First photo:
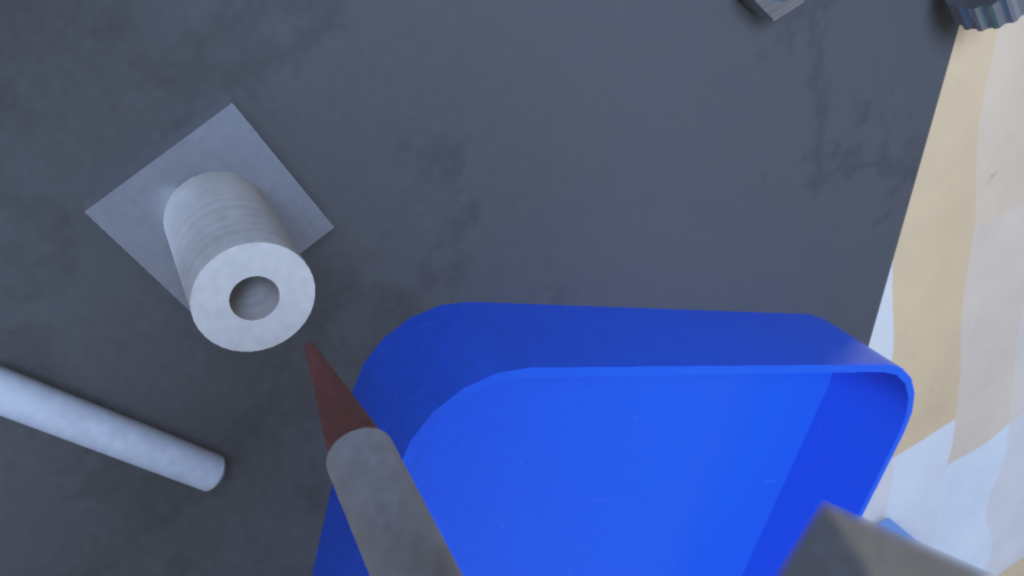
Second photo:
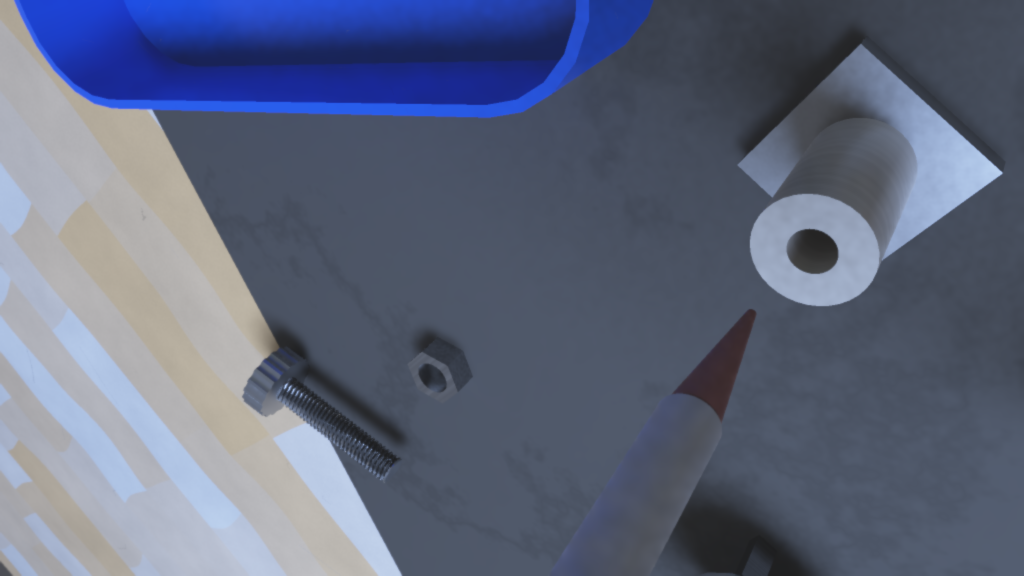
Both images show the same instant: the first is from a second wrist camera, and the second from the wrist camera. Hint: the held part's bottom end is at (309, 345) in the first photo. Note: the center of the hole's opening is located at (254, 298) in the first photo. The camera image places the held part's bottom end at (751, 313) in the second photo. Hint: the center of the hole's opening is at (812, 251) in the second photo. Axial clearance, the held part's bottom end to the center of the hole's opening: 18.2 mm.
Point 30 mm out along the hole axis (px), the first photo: (300, 397)
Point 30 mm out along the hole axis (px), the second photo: (753, 353)
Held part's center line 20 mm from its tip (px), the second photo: (706, 390)
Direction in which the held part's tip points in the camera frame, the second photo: [0.50, -0.47, 0.73]
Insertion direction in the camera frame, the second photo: [0.51, -0.48, 0.71]
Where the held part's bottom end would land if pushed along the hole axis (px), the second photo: (786, 256)
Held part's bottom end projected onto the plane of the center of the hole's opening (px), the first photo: (280, 291)
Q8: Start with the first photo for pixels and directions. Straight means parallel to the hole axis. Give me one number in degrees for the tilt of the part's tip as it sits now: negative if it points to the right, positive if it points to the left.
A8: -2°
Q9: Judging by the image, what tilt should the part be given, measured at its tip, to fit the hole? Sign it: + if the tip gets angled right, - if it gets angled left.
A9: -2°
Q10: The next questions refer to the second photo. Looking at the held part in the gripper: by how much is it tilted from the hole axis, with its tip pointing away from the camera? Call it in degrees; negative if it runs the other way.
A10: 1
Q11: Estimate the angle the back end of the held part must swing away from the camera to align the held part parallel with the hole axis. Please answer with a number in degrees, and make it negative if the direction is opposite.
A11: 1
